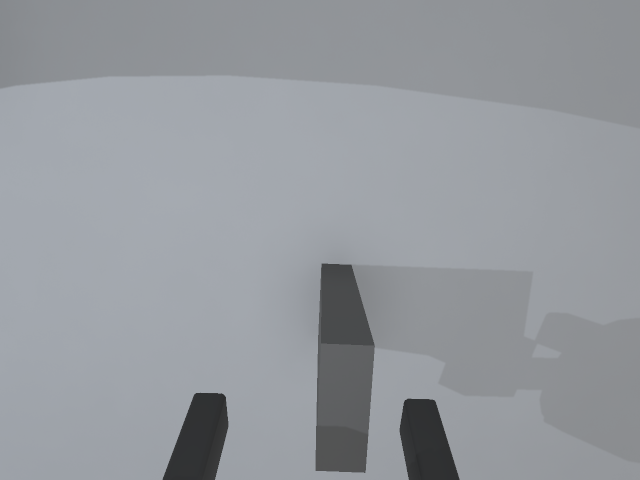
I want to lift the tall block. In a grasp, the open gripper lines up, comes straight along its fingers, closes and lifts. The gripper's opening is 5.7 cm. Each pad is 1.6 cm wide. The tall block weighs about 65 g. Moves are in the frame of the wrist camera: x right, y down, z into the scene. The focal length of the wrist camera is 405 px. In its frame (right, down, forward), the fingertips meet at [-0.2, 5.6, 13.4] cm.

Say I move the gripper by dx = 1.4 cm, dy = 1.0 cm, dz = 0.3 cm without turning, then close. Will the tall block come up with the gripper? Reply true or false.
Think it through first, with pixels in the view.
Open fingertips: [272, 434] and [440, 439]
Their height above the table: 9.2 cm
Way in: clear.
The fingers overlap it by 0.9 cm from their tips.
Width at the pads: 1.6 cm
Once gripped, the pads press on it head-on.
Weight: about 65 g
Center of mass: [337, 341]
The pads can hold that.
Answer: true

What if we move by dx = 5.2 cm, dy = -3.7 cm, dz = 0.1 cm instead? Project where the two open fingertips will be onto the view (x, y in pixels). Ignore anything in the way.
[386, 294] and [558, 299]

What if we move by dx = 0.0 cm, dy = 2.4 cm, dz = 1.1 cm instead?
[235, 461] and [394, 466]
